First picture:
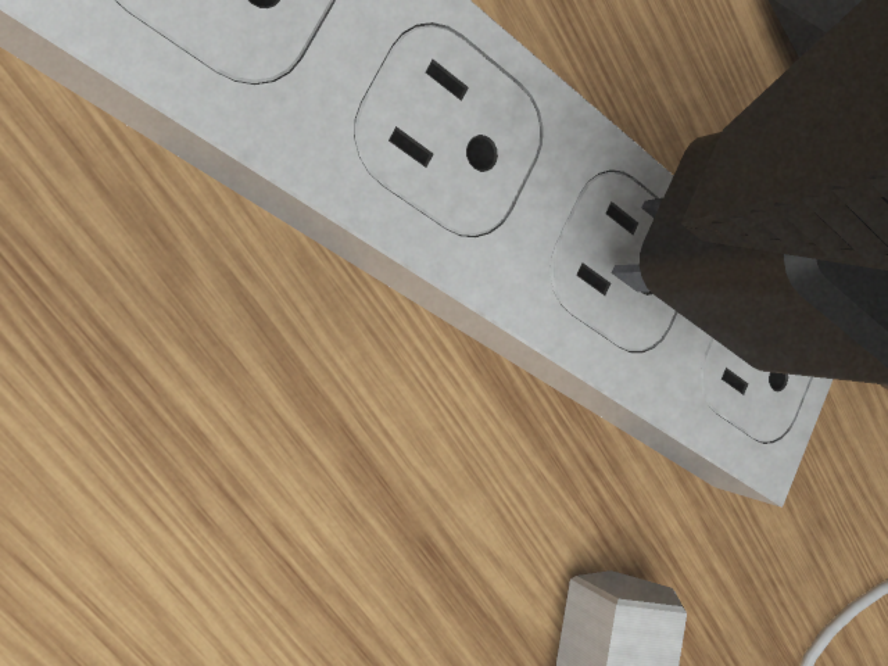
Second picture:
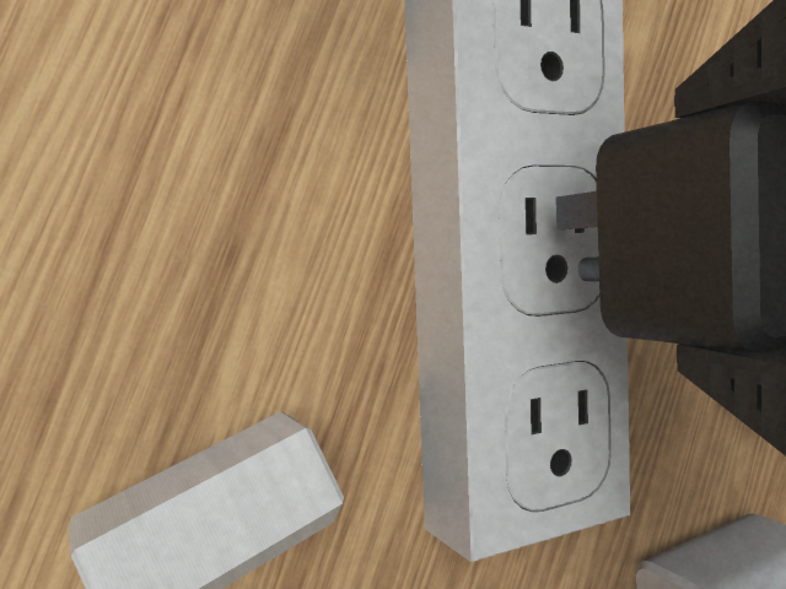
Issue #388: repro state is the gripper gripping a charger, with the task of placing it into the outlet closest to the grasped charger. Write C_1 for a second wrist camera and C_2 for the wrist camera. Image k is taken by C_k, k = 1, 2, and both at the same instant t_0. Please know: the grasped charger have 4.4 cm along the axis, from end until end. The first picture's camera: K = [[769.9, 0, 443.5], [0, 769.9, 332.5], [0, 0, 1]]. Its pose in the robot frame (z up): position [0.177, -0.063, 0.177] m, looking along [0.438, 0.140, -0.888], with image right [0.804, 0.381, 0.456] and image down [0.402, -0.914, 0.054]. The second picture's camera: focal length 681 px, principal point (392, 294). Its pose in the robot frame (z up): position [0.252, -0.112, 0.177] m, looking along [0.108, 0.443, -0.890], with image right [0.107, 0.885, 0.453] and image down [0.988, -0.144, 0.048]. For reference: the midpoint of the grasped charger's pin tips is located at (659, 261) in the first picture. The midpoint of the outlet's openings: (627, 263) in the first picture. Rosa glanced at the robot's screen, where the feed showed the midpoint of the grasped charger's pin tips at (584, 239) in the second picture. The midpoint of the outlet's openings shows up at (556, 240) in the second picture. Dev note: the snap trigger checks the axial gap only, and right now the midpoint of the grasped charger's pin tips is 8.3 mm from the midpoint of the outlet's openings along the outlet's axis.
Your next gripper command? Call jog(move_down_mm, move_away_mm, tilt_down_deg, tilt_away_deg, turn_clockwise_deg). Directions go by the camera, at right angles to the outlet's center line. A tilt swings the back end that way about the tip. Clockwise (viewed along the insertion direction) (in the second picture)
jog(0.0, 0.0, 1, 0, 0)
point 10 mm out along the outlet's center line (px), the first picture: (666, 261)
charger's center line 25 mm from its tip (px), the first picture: (779, 255)
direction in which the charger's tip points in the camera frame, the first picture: [-0.44, -0.04, 0.90]
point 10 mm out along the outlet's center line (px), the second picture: (590, 239)
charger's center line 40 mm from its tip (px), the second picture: (780, 227)
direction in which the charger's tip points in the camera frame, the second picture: [-0.45, -0.03, 0.89]
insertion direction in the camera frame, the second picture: [-0.45, -0.05, 0.89]
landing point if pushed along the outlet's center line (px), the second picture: (556, 240)
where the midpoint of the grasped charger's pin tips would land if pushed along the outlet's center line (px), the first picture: (627, 262)
